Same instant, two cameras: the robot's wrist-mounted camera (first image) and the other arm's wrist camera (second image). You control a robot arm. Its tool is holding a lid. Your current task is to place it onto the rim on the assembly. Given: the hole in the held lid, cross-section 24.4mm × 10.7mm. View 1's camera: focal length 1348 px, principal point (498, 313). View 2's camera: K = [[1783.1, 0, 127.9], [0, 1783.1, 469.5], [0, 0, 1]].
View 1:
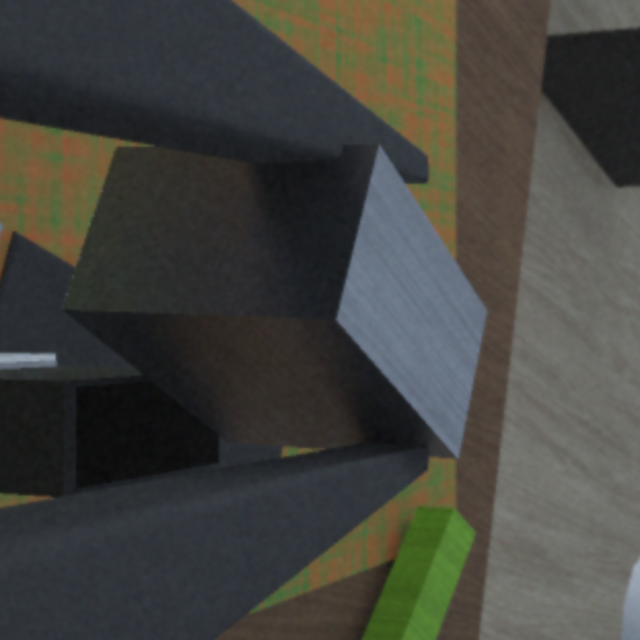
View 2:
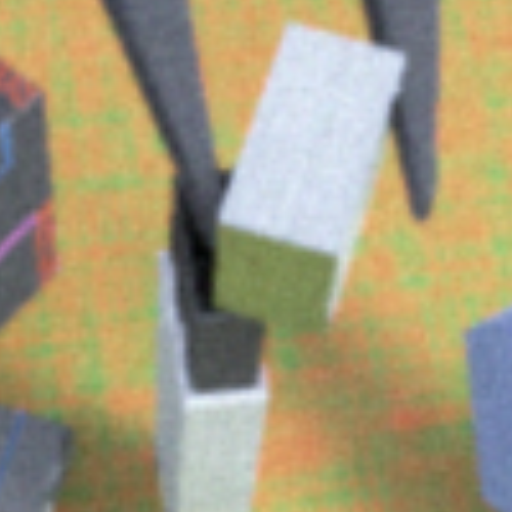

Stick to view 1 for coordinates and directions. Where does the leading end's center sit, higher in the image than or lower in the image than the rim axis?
Higher
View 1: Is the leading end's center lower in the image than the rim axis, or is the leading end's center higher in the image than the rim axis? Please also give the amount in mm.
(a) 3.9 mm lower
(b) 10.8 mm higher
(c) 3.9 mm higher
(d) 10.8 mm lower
b
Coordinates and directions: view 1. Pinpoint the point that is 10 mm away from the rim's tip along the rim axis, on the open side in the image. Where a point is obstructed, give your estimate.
(248, 431)
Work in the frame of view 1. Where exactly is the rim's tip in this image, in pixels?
(152, 428)
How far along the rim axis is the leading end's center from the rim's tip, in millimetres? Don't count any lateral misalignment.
1.9 mm
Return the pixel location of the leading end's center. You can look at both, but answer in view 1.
(173, 305)
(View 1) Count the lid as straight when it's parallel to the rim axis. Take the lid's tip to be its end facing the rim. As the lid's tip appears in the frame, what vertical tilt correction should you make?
Tip tilted down
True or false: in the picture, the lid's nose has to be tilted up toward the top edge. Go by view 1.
False
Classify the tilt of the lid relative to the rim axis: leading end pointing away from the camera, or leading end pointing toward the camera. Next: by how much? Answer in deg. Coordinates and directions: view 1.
Toward, 3 degrees
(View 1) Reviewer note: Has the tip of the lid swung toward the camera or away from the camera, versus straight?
The tip has swung 3° toward the camera.
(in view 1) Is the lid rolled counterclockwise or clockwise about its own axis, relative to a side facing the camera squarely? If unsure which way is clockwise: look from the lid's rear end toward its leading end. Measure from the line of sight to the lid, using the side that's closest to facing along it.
Clockwise
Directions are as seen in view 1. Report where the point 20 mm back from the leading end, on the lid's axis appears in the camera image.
(380, 313)
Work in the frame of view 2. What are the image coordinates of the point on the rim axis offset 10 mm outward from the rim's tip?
(222, 203)
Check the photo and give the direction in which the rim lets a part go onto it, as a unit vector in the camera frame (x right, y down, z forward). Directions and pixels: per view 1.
[-0.92, 0.00, 0.38]
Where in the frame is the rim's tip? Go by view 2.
(219, 243)
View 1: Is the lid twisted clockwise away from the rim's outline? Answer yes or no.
Yes
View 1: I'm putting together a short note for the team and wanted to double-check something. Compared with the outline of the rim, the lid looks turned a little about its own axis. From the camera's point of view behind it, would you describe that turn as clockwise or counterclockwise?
Clockwise
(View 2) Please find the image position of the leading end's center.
(301, 230)
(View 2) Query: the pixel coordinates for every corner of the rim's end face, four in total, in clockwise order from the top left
(171, 174), (240, 166), (268, 315), (196, 323)
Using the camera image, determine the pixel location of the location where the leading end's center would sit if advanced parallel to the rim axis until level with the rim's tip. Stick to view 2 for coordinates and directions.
(299, 237)
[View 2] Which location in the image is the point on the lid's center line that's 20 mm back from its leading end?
(311, 152)
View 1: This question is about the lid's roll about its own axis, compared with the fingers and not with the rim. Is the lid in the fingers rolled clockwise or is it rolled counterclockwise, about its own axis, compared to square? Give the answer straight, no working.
Clockwise
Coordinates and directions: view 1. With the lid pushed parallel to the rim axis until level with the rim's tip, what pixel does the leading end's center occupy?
(156, 305)
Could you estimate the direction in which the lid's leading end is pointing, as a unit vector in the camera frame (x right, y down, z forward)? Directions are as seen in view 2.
[0.03, 0.34, 0.94]
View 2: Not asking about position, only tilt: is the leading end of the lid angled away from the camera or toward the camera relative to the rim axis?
Away
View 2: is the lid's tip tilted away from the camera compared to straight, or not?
yes
